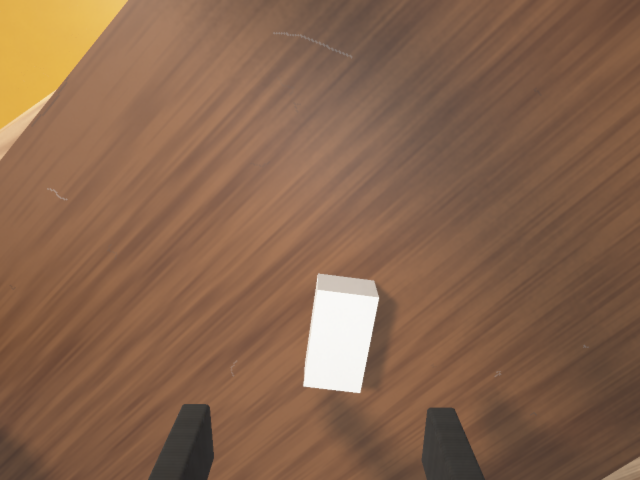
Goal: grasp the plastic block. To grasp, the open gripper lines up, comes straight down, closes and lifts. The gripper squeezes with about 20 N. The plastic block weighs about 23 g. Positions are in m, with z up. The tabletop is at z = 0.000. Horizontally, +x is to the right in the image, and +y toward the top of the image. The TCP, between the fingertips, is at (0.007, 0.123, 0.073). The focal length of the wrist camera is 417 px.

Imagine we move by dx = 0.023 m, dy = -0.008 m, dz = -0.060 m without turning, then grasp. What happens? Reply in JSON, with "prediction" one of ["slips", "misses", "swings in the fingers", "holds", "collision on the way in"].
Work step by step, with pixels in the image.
Open fingertips: (293, 351) and (441, 353)
Their height above the table: 0.013 m
Way in: clear.
The fingers overlap it by 0.005 m from their tips.
Width at the pads: 0.027 m
Once gripped, the pads press on it head-on.
Weight: about 23 g
Center of mass: (339, 333), 0.008 m horizontally from the middle of where it's gripped
The pads can hold that.
Answer: {"prediction": "holds"}

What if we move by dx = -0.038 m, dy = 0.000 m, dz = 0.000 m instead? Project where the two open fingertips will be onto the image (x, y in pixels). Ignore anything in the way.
(99, 431) and (310, 434)
